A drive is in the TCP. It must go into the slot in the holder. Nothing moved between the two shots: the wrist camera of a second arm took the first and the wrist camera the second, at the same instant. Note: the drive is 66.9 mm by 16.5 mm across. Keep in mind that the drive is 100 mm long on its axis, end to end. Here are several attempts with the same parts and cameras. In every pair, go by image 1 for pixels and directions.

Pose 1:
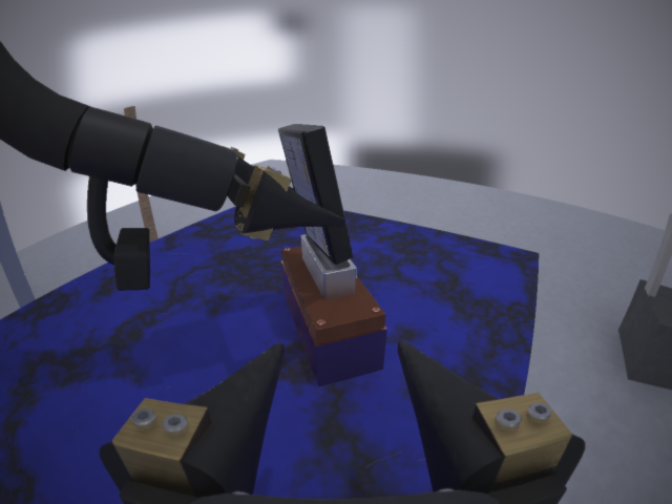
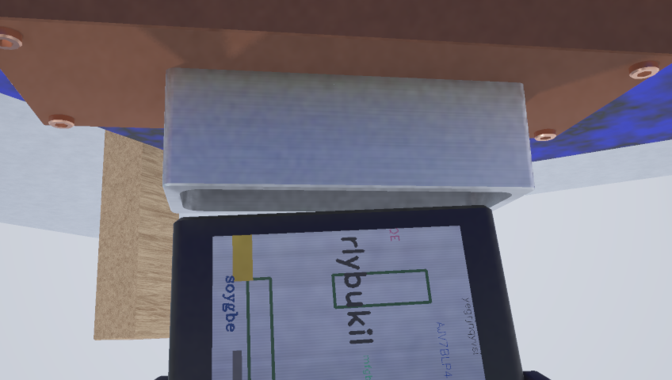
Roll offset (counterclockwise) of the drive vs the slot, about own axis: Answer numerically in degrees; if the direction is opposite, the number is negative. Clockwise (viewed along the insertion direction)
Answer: +5.5

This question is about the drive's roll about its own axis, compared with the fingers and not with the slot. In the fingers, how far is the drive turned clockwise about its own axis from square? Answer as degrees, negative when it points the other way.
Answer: +5.3

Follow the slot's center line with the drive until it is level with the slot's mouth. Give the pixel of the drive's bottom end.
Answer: [328, 250]

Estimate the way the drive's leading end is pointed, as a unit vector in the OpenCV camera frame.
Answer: [0.20, 0.85, 0.48]

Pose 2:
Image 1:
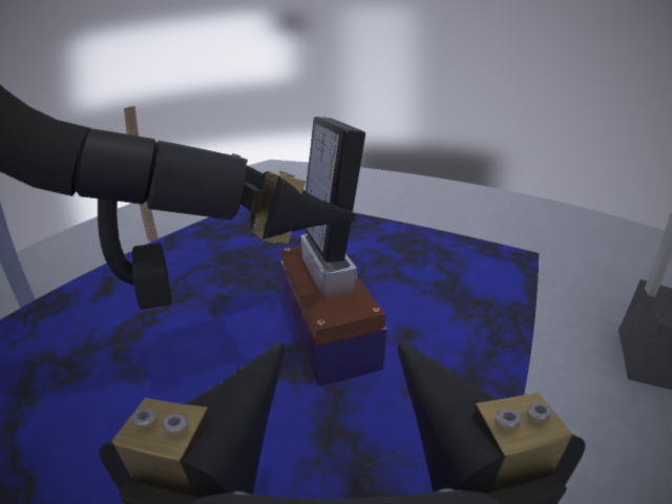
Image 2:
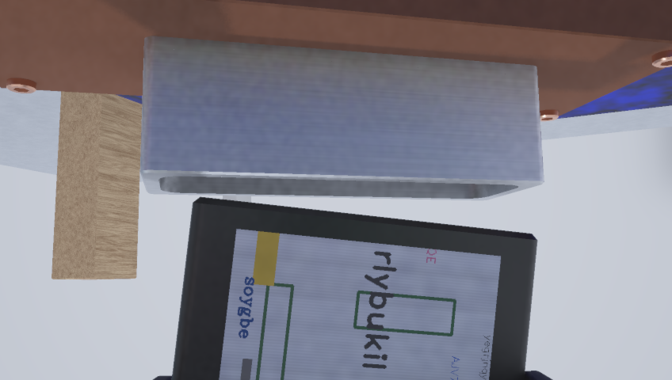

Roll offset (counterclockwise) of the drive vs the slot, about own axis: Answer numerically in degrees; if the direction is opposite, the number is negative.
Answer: +3.5

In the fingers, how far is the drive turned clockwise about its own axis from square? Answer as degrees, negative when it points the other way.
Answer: +10.9

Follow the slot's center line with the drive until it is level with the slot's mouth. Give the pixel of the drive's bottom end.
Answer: [321, 248]

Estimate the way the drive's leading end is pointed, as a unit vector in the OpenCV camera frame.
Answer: [-0.13, 0.87, 0.48]

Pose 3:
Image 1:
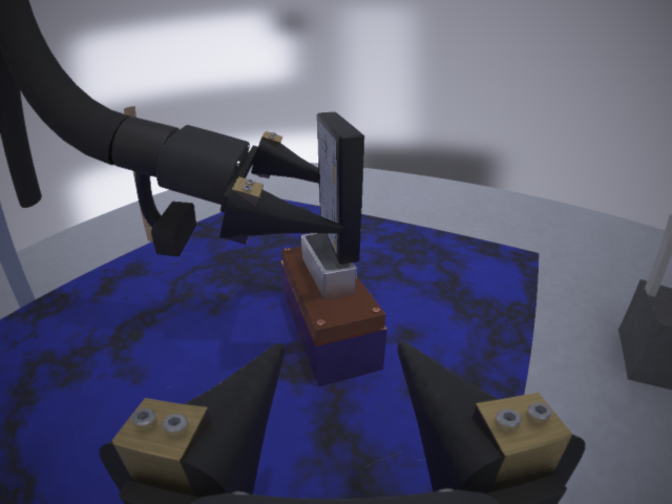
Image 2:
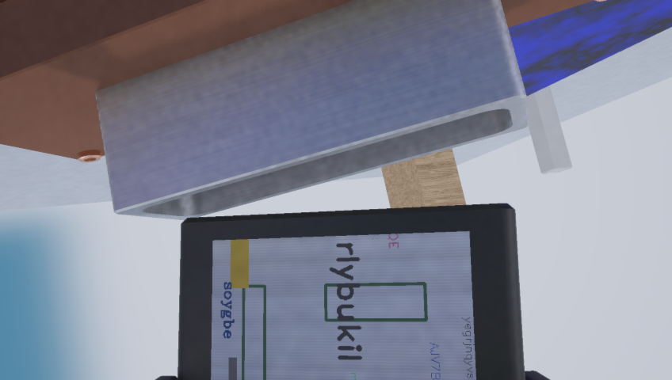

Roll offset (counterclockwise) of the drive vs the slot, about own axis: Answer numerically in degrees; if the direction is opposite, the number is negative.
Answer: -3.1

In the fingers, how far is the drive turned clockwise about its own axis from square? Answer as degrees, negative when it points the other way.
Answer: -14.2

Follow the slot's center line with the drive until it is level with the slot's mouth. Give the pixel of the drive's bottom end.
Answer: [338, 248]

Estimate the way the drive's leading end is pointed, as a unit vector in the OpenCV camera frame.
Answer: [0.00, 0.79, 0.61]
